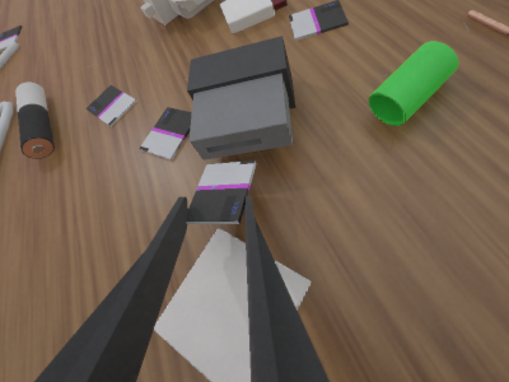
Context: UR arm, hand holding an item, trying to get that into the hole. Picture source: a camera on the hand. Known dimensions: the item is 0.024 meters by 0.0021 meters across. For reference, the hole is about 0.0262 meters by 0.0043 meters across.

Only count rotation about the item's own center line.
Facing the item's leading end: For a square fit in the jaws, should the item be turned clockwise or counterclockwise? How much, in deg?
20° counterclockwise
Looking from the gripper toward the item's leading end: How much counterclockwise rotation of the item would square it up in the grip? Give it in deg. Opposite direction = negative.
-20
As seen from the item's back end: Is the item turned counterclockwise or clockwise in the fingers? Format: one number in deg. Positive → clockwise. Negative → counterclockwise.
-20
